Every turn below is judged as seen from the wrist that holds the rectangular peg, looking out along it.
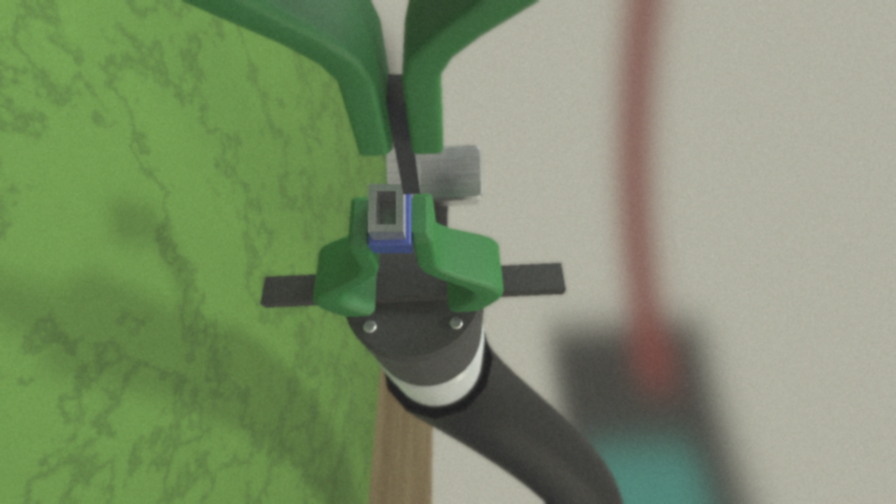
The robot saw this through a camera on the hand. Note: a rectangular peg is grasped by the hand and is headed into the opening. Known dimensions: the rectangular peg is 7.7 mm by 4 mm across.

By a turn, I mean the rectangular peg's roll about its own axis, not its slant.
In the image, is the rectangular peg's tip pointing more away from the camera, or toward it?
away
